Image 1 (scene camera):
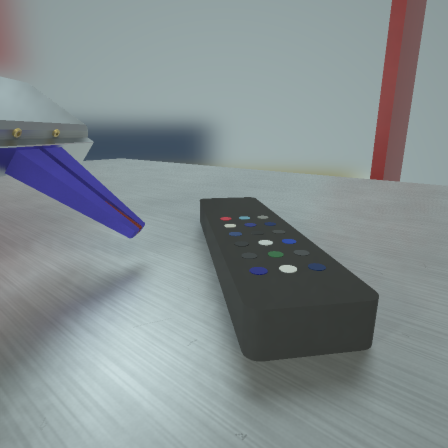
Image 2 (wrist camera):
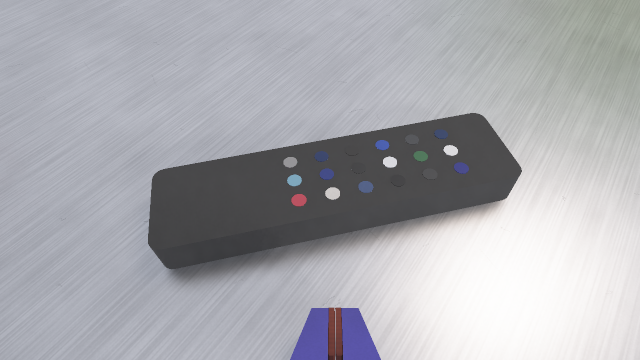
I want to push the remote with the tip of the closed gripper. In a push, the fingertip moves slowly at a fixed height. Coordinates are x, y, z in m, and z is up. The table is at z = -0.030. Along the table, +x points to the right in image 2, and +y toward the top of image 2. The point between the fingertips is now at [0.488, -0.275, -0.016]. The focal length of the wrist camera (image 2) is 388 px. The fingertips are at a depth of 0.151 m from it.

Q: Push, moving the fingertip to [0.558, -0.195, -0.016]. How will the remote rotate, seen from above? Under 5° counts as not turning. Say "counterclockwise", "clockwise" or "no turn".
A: counterclockwise

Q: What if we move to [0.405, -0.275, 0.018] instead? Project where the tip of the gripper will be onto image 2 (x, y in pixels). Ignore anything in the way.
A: [80, 278]
